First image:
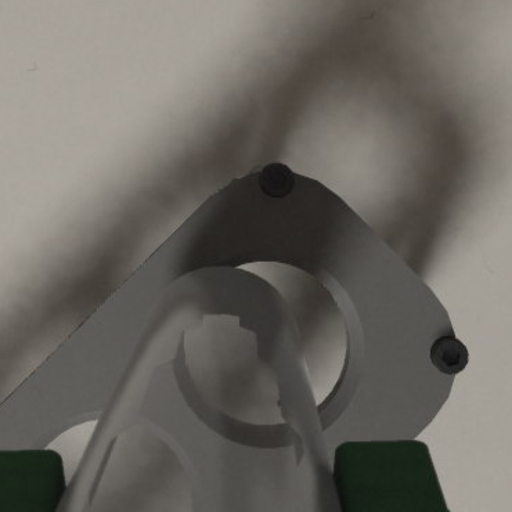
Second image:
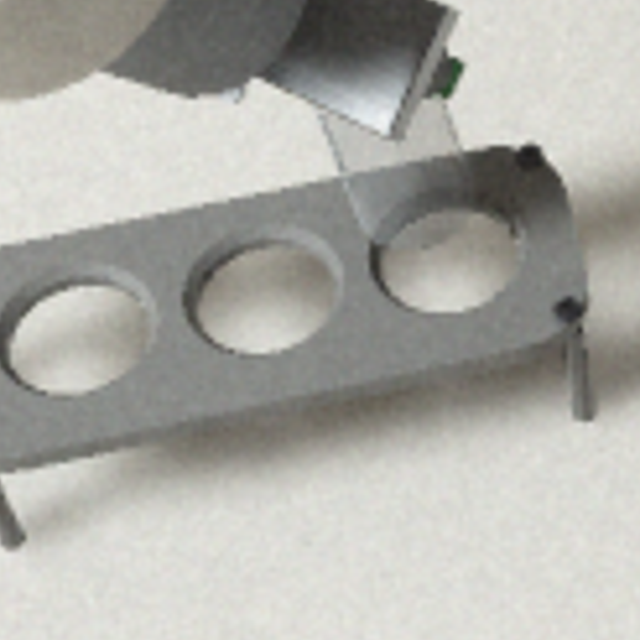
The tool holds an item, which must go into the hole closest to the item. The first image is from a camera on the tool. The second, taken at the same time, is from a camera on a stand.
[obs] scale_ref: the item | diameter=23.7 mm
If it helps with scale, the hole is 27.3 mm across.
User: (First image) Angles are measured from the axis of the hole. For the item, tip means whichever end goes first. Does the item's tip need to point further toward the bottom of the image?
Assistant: Yes
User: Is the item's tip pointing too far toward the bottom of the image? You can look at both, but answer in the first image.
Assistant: No
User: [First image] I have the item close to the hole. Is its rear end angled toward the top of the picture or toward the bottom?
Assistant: Bottom
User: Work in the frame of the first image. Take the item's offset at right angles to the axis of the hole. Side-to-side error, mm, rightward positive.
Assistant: -8 mm
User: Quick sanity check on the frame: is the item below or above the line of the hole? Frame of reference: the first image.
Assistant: Above
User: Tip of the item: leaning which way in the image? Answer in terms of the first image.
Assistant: Right
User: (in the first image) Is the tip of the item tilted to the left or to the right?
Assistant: The tip is tilted to the right.
